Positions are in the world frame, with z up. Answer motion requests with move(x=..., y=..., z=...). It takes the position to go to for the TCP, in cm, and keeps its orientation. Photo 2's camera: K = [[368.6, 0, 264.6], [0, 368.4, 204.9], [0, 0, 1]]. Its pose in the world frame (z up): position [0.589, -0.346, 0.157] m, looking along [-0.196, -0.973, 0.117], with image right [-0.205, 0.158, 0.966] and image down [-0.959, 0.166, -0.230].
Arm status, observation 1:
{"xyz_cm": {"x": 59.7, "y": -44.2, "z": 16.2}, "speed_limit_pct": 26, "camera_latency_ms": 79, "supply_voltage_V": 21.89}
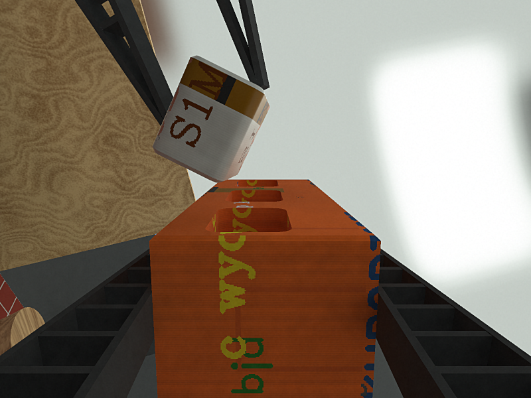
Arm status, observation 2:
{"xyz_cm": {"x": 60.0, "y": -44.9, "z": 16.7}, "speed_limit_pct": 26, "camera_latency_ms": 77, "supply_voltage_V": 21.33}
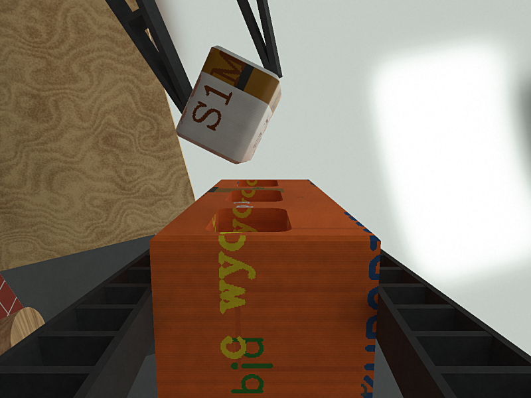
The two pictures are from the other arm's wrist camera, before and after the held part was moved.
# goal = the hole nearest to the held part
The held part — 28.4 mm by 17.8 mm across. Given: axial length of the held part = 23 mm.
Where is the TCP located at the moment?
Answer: {"x": 60.0, "y": -44.9, "z": 16.7}
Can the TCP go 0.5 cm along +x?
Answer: move(x=60.5, y=-44.9, z=16.7)
